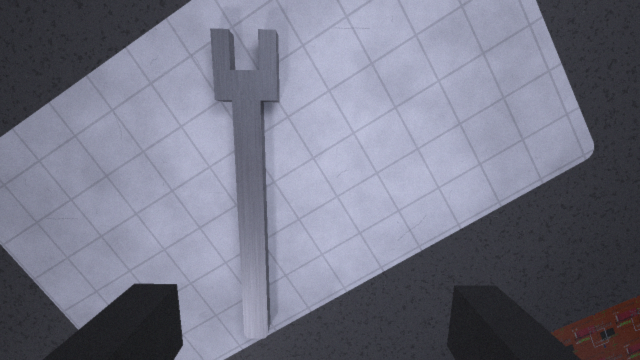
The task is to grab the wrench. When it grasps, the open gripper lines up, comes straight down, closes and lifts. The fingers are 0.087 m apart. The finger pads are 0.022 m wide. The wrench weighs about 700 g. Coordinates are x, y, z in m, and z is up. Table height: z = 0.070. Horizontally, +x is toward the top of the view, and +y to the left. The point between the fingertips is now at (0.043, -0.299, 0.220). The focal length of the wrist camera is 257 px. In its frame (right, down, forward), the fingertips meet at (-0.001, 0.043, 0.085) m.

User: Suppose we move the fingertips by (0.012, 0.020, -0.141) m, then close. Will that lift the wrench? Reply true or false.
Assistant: false

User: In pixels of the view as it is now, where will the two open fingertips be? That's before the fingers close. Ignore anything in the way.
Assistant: (242, 185) and (344, 186)

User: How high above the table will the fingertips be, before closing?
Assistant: 0.008 m

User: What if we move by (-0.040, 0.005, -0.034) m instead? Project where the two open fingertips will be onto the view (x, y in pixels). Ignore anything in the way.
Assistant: (218, 335) and (396, 335)

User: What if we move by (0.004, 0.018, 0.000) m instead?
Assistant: (127, 301) and (394, 302)

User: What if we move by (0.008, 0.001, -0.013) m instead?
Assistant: (196, 268) and (430, 269)

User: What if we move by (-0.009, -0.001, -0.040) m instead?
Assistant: (230, 270) and (407, 271)
